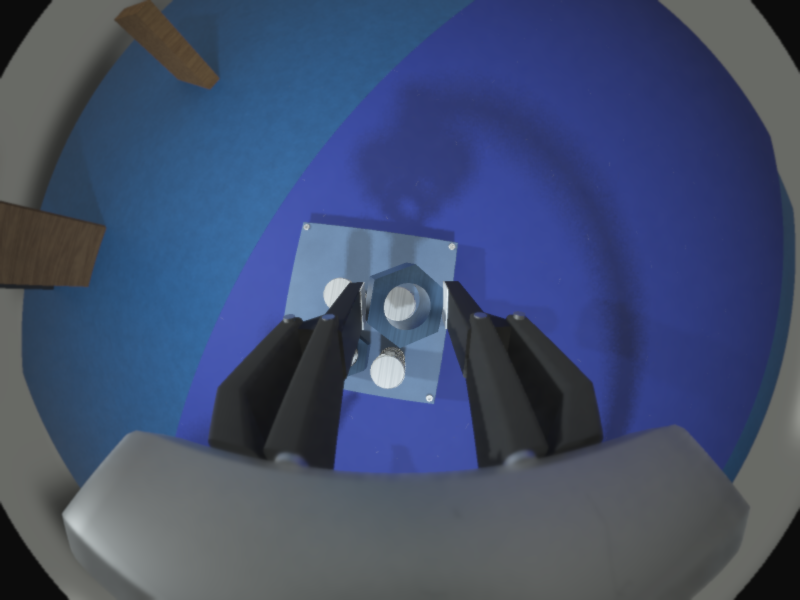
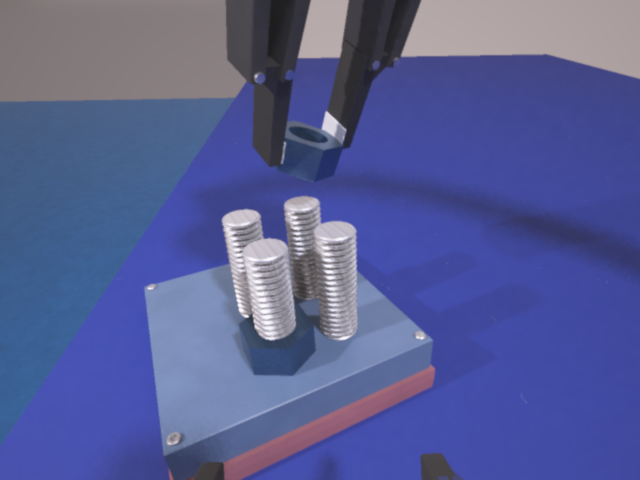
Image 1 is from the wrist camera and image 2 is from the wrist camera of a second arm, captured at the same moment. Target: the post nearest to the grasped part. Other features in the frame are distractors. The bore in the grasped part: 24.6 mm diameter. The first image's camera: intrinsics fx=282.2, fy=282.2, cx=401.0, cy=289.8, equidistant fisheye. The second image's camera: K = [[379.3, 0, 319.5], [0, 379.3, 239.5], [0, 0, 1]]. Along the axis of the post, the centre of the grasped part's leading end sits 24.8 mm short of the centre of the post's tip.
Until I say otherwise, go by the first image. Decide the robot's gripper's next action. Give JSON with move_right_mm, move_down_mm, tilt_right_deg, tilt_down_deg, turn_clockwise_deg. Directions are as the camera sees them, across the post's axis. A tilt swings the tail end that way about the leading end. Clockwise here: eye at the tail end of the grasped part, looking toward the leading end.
{"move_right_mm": -1.0, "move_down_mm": 0.1, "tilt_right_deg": -14, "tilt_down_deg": -14, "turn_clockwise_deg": 0}
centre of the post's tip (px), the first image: (398, 303)
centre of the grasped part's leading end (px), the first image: (399, 300)
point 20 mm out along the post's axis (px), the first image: (397, 301)
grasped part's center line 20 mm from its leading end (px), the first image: (407, 306)
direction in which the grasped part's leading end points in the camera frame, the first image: [-0.22, -0.13, 0.97]
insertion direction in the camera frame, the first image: [0.01, 0.12, 0.99]
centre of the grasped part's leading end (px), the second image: (299, 165)
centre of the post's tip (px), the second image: (301, 202)
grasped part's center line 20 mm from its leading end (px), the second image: (308, 135)
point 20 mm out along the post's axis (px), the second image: (299, 173)
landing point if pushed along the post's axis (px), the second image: (302, 202)
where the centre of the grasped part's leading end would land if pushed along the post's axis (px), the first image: (399, 303)

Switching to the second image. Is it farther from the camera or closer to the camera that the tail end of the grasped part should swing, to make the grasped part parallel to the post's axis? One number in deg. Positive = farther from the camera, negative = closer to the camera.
6
